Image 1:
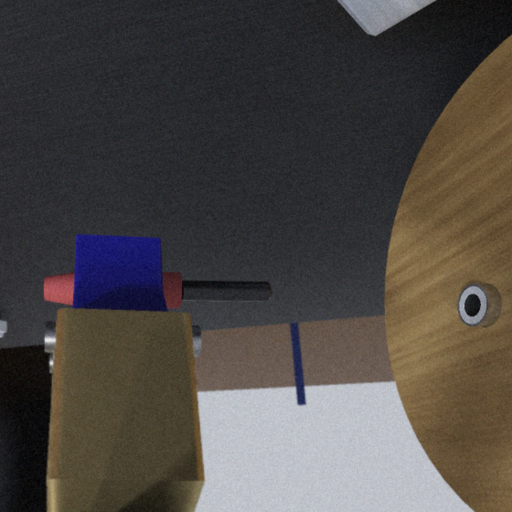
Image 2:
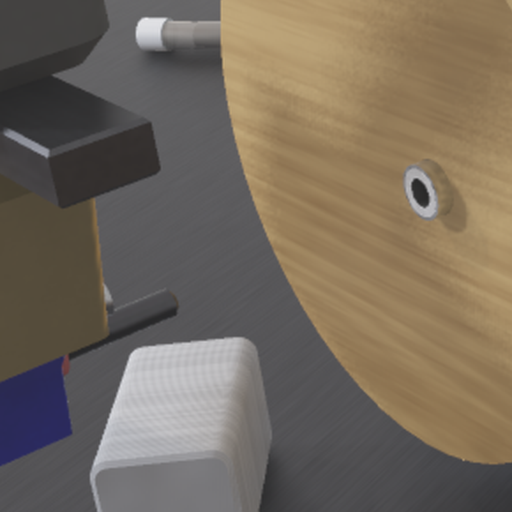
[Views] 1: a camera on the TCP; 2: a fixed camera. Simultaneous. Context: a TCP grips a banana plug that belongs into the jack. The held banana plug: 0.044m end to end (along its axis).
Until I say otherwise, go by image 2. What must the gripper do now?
Move the banana plug 1.3 mm toward the top of the picture and 1.0 mm to the near side. Then push it straight in.
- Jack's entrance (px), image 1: (472, 305)
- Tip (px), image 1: (269, 291)
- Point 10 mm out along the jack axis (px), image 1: (425, 304)
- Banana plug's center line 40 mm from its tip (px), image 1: (66, 288)
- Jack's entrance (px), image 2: (420, 193)
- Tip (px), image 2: (173, 301)
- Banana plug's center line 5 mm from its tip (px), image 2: (141, 314)
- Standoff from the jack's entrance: 42.0 mm
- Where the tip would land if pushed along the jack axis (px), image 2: (420, 202)
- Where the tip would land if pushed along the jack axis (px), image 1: (472, 297)
